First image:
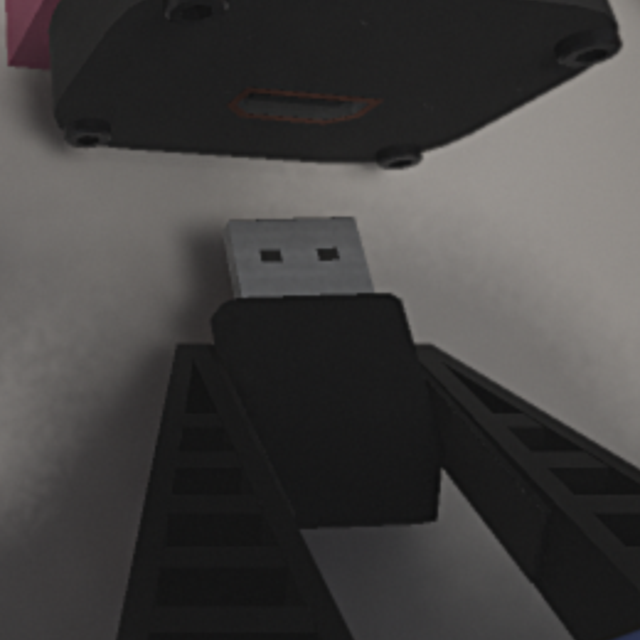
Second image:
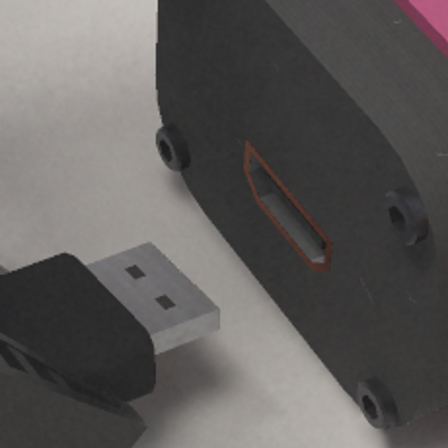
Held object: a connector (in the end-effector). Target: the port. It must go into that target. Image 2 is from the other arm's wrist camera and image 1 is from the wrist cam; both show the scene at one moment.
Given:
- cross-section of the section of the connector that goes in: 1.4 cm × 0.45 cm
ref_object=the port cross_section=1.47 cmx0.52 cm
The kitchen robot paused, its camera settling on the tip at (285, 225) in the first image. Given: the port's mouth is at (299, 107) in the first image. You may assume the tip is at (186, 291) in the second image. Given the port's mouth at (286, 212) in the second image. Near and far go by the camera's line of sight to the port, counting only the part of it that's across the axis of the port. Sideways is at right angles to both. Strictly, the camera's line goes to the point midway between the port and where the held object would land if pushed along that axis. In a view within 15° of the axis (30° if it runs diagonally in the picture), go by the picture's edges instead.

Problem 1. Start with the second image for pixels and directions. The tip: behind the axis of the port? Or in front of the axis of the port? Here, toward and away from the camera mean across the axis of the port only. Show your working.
The second image: tip at (186, 291), port at (286, 212)
The first image: tip at (285, 225), port at (299, 107)
Let g be the gap along the axis, d the offset away from the second image's camera, and s the offset downward in the second image
s ≈ 3.3 mm
In the second image it looks 12.9 mm out along the axis: 0.92 g + 0.4 d = 12.9
In the first image it looks -3.9 mm across the axis (right is positive): -0.94 d + 0.33 s = -3.9
Solving: g = 11.7 mm, d = 5.3 mm
=> behind
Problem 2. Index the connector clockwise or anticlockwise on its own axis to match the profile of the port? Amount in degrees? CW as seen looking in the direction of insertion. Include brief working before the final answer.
Across its tip, its midline runs from (185, 273) to (186, 308)
Matched to the port, that would run from (188, 276) to (184, 305)
So it's rolled about 13° anticlockwise
=> 13° clockwise
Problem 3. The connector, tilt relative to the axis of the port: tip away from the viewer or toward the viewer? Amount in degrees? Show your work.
Tip at (186, 291)
10 mm back along its center line: (103, 322)
If it were straight, that would be at (102, 327)
The difference has a component of 1.7 px toward the viewer
At about 3.02 px/mm, that's 1.7 / 3.02 = 0.6 mm
Its back end leans asin(0.6 / 10) = 3° that way, so its tip points away from the viewer
=> 3° away
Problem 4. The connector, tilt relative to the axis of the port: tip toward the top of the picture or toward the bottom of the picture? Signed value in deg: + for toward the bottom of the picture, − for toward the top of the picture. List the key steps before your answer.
Tip at (186, 291)
10 mm back along its center line: (103, 322)
If it were straight, that would be at (102, 327)
The difference has a component of 4.1 px toward the top of the picture
At about 9.72 px/mm, that's 4.1 / 9.72 = 0.4 mm
Its back end leans asin(0.4 / 10) = 2° that way, so its tip points toward the bottom of the picture
=> 2
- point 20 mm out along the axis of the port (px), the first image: (335, 286)
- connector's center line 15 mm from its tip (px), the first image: (315, 362)
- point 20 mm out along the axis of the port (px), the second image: (119, 284)
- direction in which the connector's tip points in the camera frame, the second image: [0.86, -0.30, 0.40]
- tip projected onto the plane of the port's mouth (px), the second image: (280, 249)
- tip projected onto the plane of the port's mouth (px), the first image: (267, 129)
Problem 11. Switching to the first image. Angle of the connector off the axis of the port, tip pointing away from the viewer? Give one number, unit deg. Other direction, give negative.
3
